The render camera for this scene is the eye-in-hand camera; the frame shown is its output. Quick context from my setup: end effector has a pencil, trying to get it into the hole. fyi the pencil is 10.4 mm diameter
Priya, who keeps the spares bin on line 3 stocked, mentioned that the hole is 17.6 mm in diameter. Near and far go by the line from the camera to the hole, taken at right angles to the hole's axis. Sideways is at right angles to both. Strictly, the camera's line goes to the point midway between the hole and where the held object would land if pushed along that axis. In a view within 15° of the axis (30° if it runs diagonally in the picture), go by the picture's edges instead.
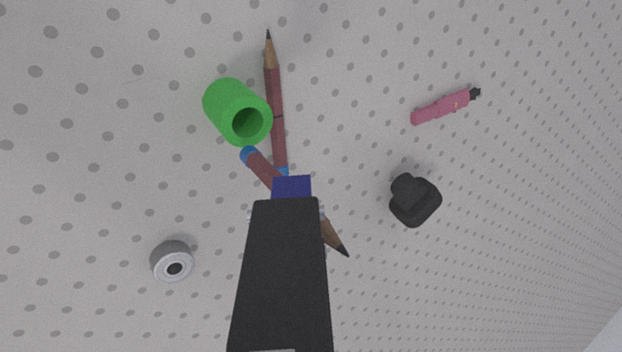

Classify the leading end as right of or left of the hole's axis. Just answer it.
left
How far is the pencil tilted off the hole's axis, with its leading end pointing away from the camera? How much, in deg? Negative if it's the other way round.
4
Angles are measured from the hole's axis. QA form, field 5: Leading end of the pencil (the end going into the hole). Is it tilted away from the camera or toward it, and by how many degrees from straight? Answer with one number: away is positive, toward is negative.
4°
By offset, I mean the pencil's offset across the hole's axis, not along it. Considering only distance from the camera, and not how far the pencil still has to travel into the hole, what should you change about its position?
Move it closer to the camera
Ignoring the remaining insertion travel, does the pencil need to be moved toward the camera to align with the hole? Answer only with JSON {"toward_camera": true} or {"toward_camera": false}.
{"toward_camera": true}
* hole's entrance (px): [247, 123]
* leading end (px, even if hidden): [248, 153]
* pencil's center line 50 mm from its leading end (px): [288, 195]
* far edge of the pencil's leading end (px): [252, 158]
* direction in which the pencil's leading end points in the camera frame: [-0.47, -0.40, 0.78]
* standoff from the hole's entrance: 7.6 mm
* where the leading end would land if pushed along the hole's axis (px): [242, 147]
